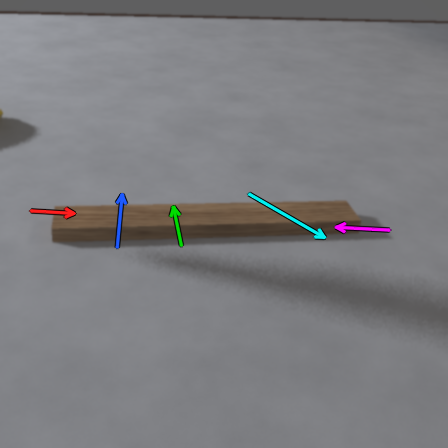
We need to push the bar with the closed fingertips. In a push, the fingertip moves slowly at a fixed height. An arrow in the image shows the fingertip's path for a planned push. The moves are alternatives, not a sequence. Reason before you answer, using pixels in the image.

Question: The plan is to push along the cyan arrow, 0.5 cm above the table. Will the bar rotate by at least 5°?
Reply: Center of mass: [209, 220]
Path: [249, 194] to [324, 237]
Looking along the push, its line passes 6.1 cm left of the center of mass.
Pushing on the left turns it clockwise.
Answer: Yes

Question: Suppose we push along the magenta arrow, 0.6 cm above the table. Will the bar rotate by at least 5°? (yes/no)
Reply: Center of mass: [209, 220]
Path: [389, 230] to [336, 227]
Looking along the push, its line passes 0.1 cm left of the center of mass.
That leaves almost no lever to turn it.
Answer: no
